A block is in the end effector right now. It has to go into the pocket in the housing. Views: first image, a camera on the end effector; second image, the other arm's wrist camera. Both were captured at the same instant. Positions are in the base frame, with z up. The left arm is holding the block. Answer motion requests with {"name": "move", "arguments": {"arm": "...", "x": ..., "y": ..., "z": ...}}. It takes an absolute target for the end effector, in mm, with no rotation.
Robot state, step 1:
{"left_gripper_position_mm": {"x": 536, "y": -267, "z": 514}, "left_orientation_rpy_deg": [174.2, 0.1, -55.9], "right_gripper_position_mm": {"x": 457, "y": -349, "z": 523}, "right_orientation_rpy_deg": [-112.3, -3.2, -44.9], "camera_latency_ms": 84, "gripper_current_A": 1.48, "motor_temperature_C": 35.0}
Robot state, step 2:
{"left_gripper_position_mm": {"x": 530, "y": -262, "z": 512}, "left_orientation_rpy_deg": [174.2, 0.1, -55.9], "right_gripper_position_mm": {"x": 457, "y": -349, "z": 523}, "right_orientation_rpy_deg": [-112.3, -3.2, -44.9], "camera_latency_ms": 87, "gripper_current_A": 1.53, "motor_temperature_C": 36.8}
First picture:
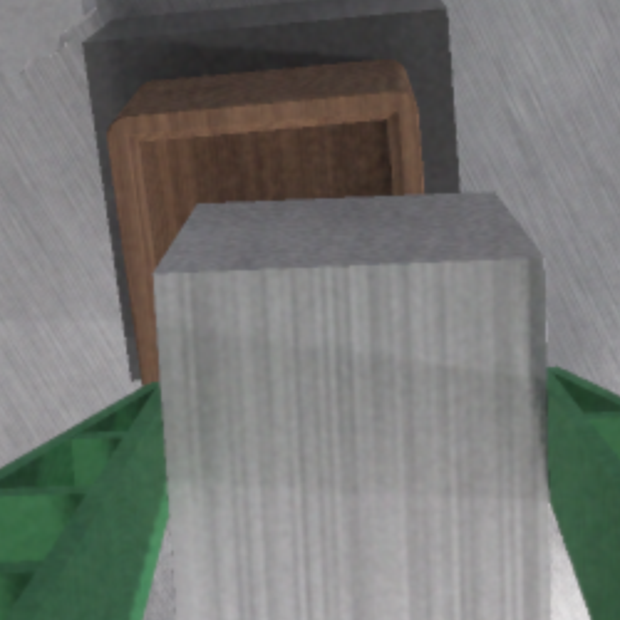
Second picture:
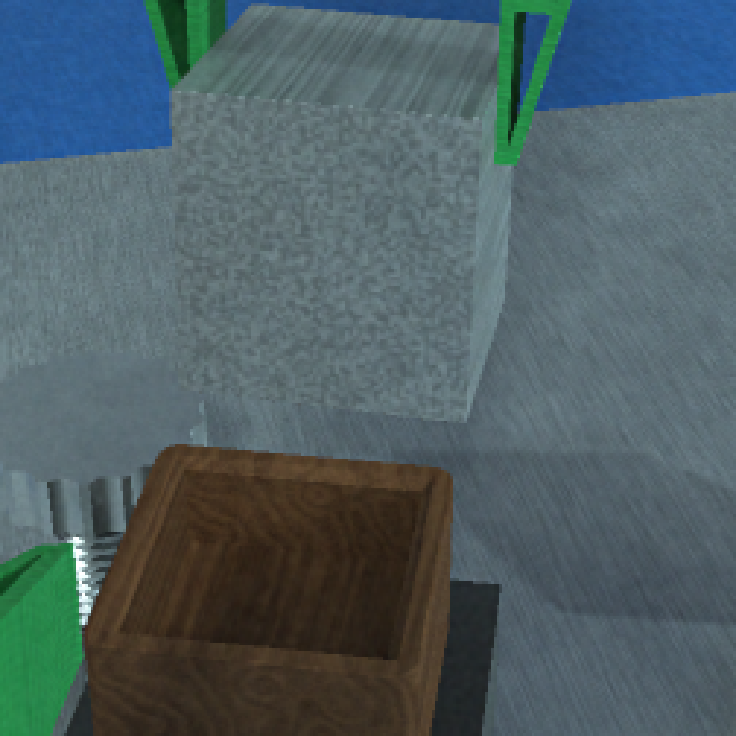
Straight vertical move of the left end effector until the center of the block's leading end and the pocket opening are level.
{"name": "move", "arguments": {"arm": "left", "x": 530, "y": -262, "z": 467}}
